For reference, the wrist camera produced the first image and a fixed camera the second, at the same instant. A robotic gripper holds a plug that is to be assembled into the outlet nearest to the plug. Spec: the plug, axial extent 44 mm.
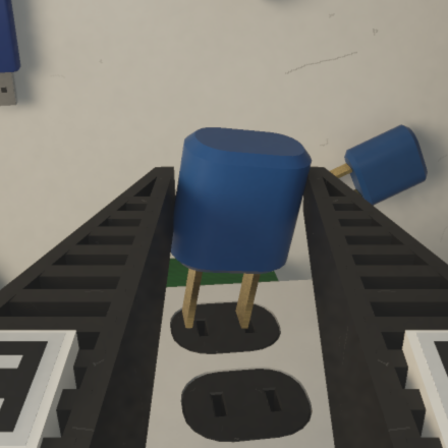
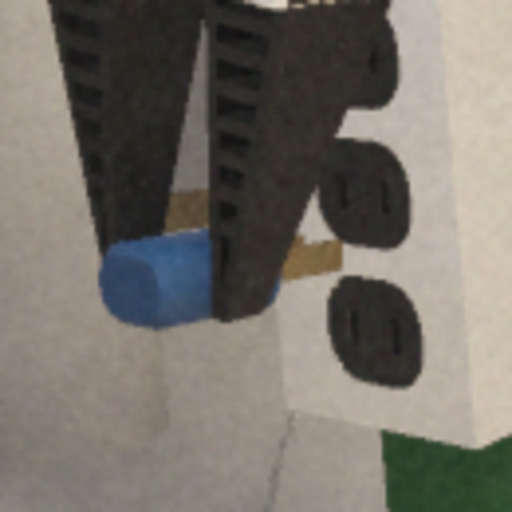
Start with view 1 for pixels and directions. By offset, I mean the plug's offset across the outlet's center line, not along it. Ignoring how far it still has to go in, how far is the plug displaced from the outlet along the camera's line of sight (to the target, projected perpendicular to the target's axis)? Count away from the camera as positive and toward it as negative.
+5.7 mm

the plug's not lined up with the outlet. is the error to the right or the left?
to the left

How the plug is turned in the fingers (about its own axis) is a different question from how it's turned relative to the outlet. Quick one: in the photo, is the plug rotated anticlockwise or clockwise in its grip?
It's rotated anticlockwise in its grip.

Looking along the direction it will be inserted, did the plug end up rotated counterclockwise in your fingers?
Yes

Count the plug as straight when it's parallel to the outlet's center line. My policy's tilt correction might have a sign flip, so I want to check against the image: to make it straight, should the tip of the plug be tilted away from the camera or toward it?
The tip should be tilted toward the camera.

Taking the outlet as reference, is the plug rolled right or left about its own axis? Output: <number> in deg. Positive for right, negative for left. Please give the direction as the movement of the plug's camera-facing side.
2

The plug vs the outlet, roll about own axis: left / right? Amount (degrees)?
Right, 2°

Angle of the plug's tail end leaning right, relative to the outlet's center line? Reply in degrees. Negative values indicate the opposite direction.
7
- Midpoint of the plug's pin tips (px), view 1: [214, 320]
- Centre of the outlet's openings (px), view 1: [246, 401]
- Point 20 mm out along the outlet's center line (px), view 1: [251, 329]
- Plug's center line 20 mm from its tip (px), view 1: [229, 245]
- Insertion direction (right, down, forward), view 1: [-0.05, 0.91, 0.41]
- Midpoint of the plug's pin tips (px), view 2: [323, 251]
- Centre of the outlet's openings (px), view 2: [361, 194]
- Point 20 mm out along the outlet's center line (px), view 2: [289, 216]
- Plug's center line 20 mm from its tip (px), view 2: [238, 267]
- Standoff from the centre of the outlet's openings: 17.9 mm
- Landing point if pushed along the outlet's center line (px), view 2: [387, 230]
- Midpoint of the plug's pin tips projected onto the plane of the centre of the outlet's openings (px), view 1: [212, 383]
